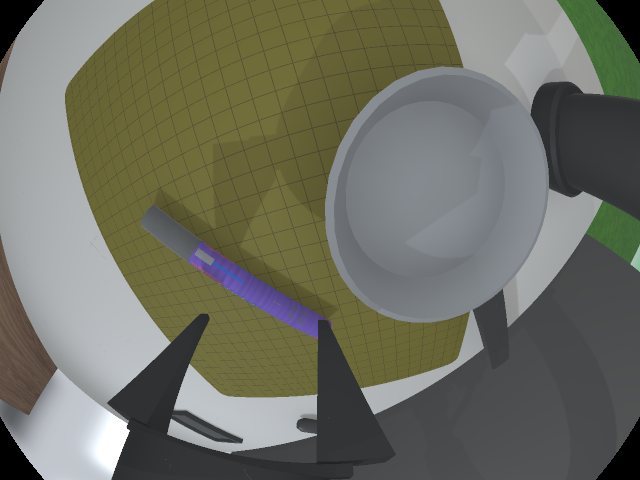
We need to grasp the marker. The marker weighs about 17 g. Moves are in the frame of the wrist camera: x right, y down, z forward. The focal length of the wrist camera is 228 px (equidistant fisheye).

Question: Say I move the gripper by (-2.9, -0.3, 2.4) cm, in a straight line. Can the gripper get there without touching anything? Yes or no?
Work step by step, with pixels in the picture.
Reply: Path of the gripper's tip: (260, 320) to (229, 303)
Height above the table: 2.5 cm to 0.3 cm
After 1.9 cm, a finger hits the marker at (294, 315).
Answer: No
